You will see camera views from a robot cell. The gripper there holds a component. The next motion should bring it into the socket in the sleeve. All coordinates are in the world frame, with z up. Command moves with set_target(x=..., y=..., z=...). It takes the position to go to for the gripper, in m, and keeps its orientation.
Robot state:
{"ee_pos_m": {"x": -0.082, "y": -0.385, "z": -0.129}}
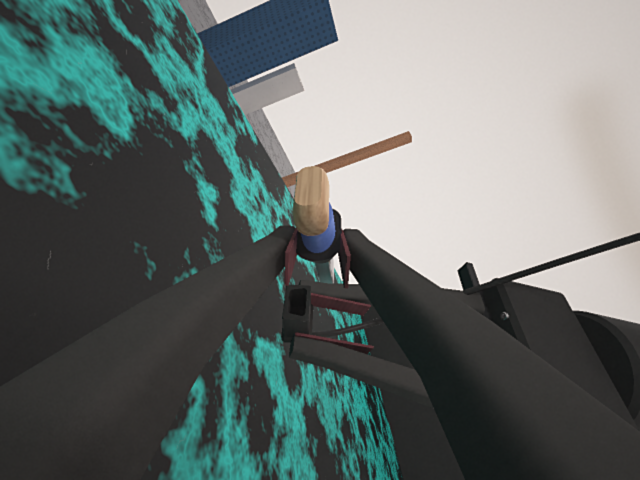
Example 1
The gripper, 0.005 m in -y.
set_target(x=-0.082, y=-0.390, z=-0.129)
